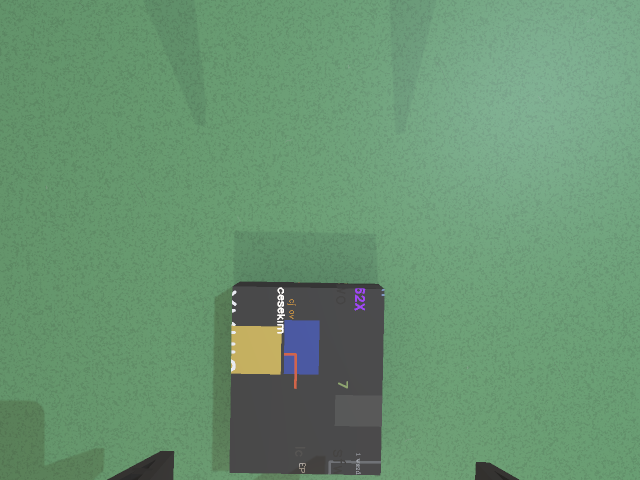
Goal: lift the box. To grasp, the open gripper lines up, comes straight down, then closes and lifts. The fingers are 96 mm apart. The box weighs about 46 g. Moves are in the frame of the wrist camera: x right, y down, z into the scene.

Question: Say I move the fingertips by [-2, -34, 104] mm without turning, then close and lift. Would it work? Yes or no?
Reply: Yes

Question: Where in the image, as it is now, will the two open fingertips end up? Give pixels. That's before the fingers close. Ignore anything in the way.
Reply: [231, 310] and [404, 317]

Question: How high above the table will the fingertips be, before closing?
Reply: 8 mm
